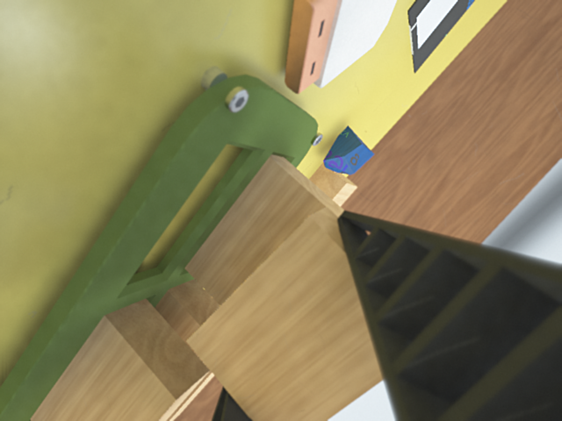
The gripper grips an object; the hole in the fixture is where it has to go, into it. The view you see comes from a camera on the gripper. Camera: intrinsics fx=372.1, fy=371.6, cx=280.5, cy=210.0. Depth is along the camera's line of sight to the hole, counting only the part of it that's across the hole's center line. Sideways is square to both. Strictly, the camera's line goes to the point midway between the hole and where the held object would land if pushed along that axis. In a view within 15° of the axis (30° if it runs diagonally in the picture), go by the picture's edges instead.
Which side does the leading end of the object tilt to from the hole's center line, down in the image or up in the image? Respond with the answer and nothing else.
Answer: up
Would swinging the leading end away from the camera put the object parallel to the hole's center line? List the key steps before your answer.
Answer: If it were straight, the object would be seen about 81° from end-on
It's seen about 85° from end-on
Its back end leans 85 - 81 = 4° away from the camera, so its leading end points towards the camera
Answer: yes
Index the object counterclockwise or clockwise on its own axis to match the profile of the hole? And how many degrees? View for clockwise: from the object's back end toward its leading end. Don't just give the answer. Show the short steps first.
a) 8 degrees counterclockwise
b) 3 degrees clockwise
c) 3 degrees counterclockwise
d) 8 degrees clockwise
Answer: Across its leading end, its midline runs from (203, 327) to (319, 210)
Matched to the hole, that would run from (200, 329) to (320, 209)
So it's rolled about 3° counterclockwise
Answer: b
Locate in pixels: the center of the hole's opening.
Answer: (192, 222)
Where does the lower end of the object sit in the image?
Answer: (256, 273)
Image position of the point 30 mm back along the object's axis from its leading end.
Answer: (335, 361)
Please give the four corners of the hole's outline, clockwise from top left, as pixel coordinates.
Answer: (228, 148), (258, 154), (166, 277), (124, 292)
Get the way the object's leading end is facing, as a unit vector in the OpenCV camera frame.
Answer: [-0.68, -0.72, 0.16]
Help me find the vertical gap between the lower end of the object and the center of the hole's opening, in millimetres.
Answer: 22.9 mm
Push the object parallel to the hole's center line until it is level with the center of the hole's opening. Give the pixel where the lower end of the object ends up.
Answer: (198, 216)
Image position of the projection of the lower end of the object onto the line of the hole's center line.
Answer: (250, 280)
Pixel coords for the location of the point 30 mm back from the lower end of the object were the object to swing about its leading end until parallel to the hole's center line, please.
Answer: (341, 358)
